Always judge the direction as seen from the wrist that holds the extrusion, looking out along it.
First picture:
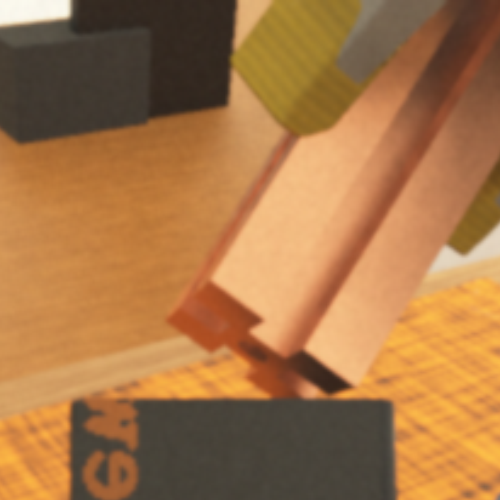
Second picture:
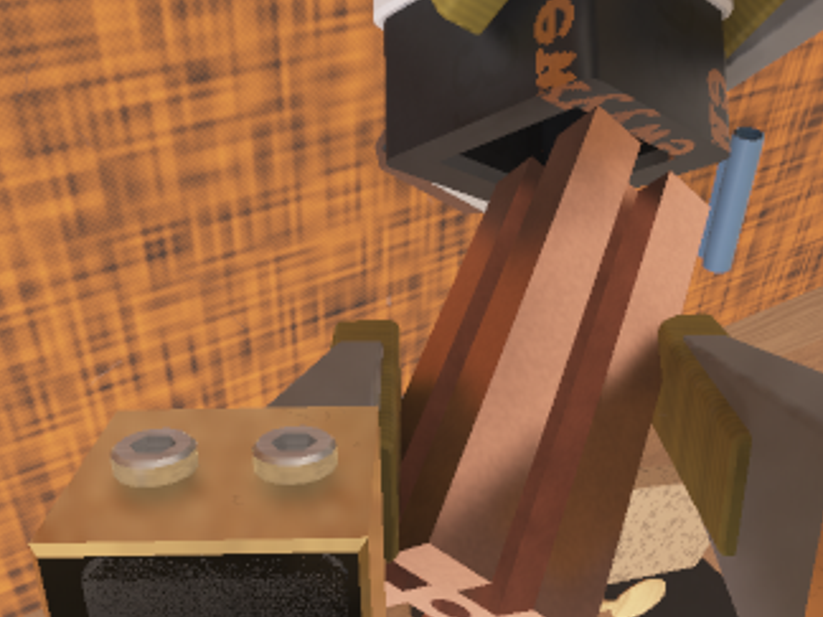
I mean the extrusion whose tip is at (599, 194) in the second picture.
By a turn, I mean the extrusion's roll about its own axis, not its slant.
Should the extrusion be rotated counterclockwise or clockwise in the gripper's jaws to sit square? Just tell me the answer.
Counterclockwise
